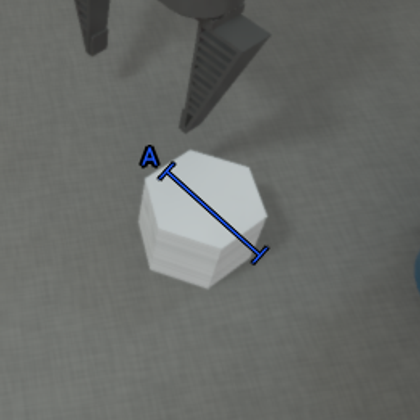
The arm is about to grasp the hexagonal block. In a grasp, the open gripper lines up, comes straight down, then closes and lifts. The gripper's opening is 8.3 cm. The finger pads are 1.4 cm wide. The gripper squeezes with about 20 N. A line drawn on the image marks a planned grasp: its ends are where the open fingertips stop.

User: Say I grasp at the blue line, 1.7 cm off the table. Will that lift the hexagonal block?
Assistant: Yes.
